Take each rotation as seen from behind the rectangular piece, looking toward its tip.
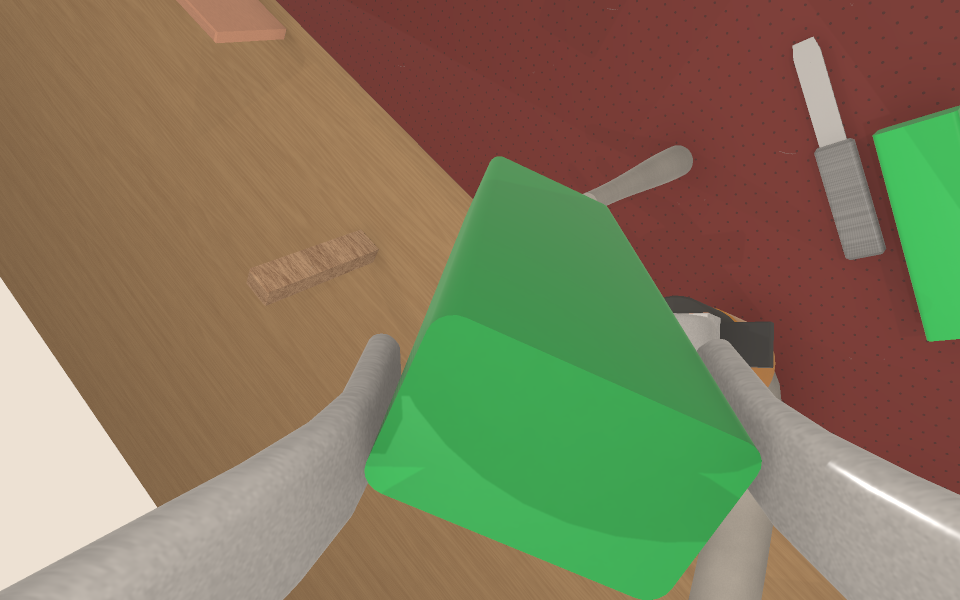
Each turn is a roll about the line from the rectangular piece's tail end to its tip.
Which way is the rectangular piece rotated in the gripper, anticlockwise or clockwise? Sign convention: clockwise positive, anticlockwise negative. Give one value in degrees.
24

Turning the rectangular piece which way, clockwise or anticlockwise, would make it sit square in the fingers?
anticlockwise
